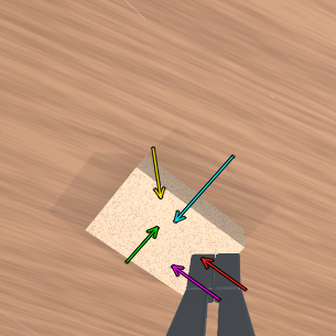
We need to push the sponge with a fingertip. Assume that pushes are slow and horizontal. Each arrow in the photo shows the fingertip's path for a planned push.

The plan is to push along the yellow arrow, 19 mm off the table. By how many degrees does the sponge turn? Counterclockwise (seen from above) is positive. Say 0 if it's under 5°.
17
